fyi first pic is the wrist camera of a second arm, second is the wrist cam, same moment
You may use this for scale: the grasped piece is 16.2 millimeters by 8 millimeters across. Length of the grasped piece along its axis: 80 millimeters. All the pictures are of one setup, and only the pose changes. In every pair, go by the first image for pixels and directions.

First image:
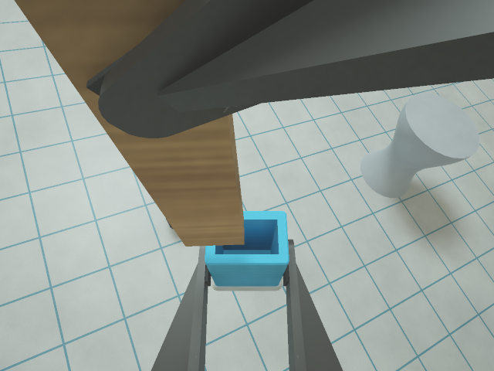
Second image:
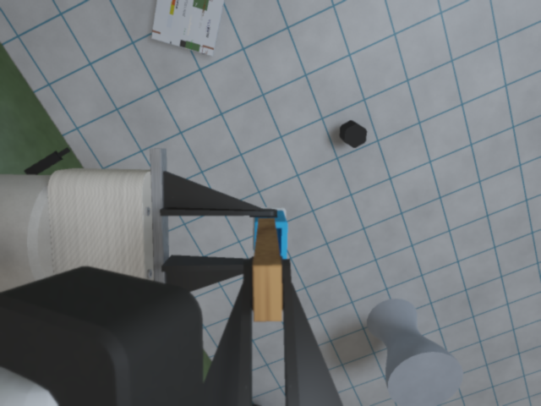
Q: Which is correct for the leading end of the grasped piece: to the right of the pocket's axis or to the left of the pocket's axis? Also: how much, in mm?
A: 9 mm left
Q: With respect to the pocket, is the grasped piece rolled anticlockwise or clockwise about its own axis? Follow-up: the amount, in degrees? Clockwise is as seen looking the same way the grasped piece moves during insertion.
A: 2° anticlockwise
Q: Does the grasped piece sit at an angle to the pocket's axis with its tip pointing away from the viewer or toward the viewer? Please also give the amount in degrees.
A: 0°
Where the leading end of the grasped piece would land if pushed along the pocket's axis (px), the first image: (218, 243)

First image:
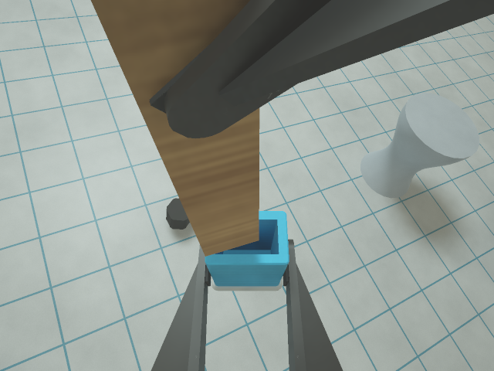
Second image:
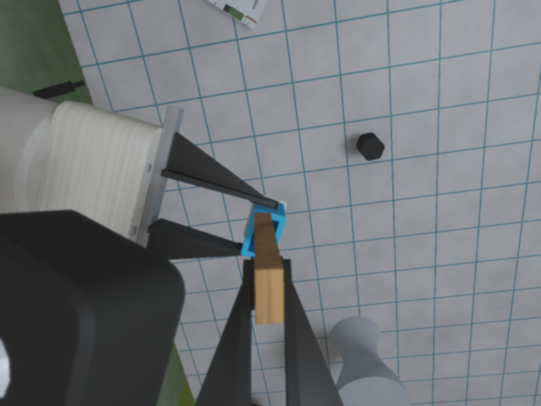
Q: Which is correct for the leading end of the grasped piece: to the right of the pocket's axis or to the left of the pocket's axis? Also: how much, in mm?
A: 6 mm left
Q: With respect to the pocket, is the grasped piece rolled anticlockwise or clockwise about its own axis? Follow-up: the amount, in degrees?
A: 17° anticlockwise
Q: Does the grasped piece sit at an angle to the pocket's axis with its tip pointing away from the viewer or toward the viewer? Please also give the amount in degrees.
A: 3° toward
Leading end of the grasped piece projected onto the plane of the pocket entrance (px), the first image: (229, 241)

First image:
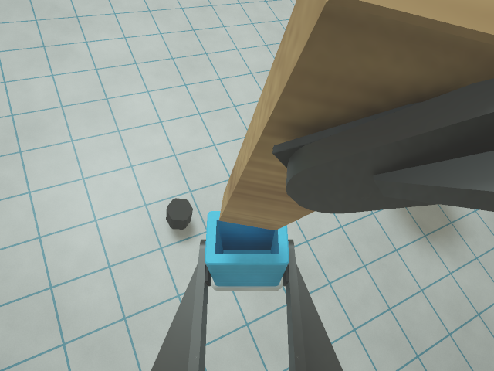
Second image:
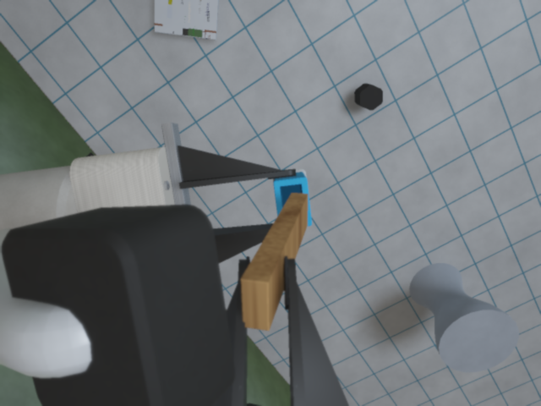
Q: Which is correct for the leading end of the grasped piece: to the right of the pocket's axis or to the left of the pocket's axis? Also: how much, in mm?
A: 1 mm right
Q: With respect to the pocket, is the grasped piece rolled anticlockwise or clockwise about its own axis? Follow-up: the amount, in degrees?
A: 8° clockwise
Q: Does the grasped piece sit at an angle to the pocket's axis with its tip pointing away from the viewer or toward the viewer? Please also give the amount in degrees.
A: 13° away
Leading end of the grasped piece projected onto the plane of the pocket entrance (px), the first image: (249, 227)
